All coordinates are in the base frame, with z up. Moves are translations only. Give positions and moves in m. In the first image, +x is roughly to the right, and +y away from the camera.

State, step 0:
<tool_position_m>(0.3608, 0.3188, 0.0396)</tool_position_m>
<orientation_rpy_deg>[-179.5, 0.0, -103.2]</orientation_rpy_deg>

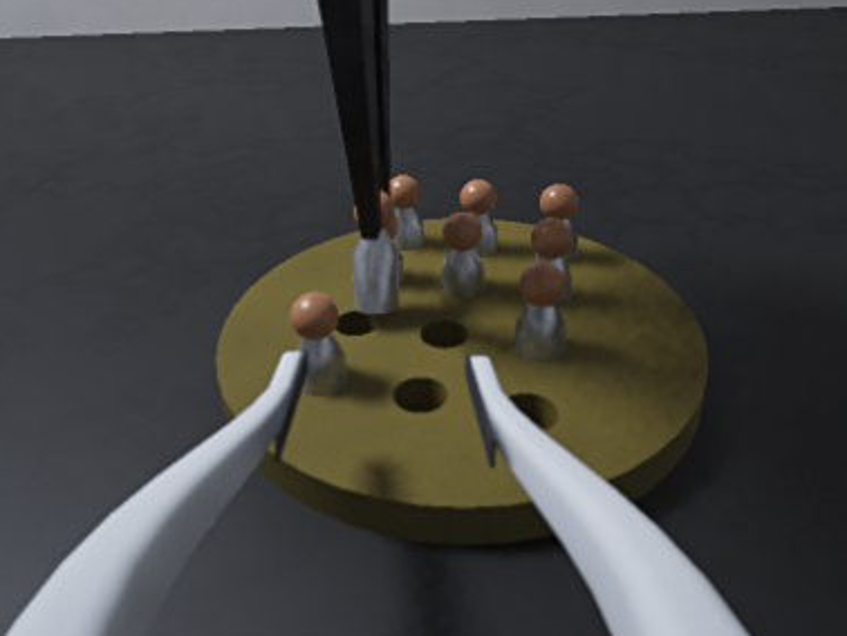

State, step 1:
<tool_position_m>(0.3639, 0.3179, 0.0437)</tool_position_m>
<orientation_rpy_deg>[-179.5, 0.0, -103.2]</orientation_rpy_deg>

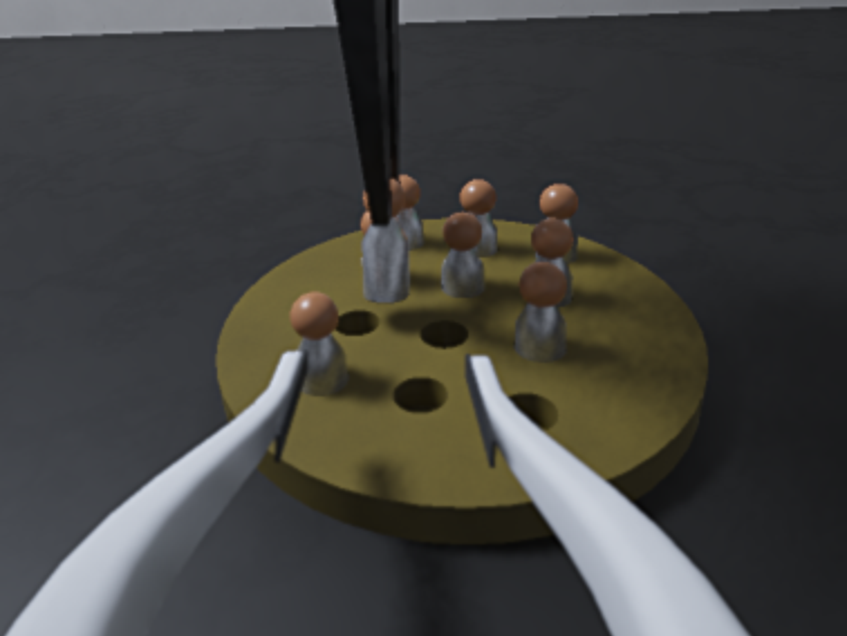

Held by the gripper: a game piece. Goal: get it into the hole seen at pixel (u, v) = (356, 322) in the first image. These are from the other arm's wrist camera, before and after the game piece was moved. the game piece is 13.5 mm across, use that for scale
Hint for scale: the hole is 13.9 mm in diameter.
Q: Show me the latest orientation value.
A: [-179.5, 0.0, -103.2]
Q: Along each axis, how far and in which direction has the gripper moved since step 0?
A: (0.0031, -0.0009, 0.0041)
